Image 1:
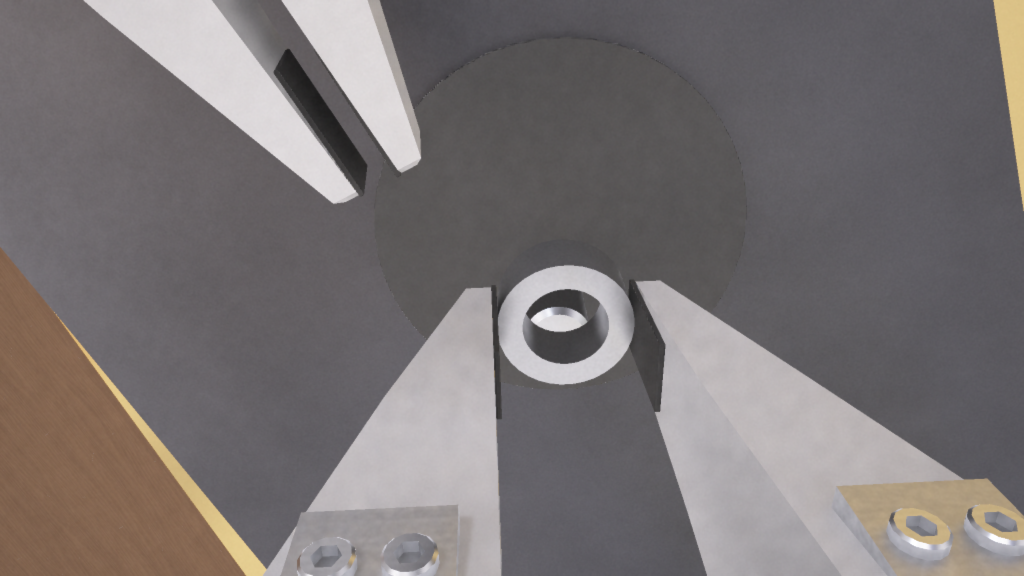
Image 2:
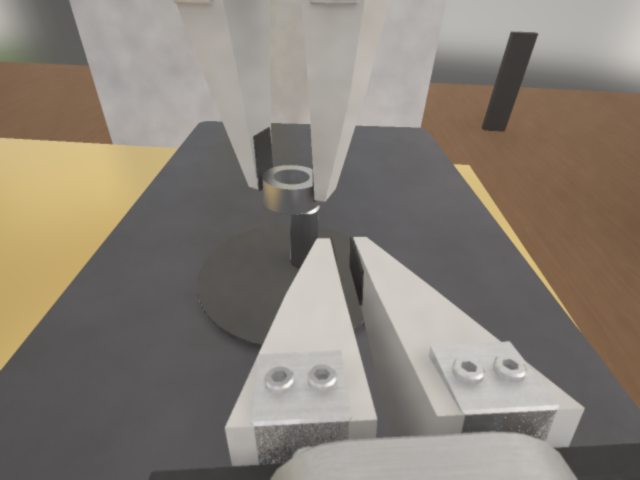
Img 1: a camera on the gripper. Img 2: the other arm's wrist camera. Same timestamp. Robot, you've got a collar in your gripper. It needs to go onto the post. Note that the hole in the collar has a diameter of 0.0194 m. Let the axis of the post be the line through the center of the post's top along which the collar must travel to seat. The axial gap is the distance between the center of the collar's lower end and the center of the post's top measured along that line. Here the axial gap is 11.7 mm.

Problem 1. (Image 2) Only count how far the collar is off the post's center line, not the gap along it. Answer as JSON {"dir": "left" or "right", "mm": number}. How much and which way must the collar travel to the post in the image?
{"dir": "right", "mm": 8}

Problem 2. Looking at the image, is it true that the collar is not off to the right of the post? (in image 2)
Yes

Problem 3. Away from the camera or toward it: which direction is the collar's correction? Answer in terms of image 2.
Away from the camera.

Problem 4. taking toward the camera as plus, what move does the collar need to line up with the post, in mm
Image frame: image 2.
-17 mm
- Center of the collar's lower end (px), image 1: (561, 297)
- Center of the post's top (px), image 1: (558, 339)
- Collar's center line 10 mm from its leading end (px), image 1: (564, 317)
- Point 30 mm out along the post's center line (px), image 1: (566, 403)
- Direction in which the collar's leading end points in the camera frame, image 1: [-0.01, -0.45, 0.89]
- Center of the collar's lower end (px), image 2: (291, 200)
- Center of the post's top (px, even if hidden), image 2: (304, 204)
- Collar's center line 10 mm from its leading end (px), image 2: (291, 184)
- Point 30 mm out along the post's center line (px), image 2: (305, 157)
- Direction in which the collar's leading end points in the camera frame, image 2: [-0.04, 0.83, 0.56]
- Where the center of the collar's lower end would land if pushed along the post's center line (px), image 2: (291, 218)
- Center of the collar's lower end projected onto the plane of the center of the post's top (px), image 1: (558, 277)
